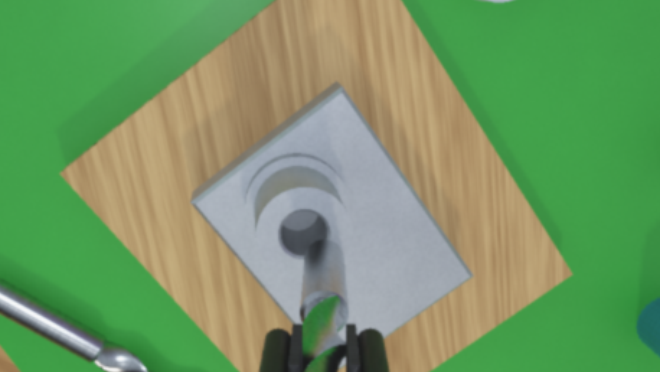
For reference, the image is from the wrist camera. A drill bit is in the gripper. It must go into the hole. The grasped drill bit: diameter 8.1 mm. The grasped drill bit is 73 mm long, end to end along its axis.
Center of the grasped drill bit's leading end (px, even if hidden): (324, 257)
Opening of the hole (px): (304, 234)
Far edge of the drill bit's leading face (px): (328, 272)
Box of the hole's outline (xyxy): [280, 211, 327, 256]
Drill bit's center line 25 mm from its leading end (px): (324, 298)
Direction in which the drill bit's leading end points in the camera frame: [0.00, -0.35, 0.94]
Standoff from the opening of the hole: 0.5 mm
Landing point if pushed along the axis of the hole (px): (324, 256)
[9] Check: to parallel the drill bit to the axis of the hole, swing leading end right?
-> No
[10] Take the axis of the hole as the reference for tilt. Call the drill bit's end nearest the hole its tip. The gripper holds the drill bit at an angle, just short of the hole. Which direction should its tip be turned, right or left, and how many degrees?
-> Left, 5.1 degrees
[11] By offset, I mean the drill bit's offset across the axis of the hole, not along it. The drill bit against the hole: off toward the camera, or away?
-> away
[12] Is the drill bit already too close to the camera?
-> No
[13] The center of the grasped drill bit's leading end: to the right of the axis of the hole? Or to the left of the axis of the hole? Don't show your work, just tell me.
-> Right
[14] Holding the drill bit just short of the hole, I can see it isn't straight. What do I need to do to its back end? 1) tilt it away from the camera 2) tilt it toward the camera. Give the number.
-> 1
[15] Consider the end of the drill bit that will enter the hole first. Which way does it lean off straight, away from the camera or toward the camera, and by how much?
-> Away from the camera, 4.2°
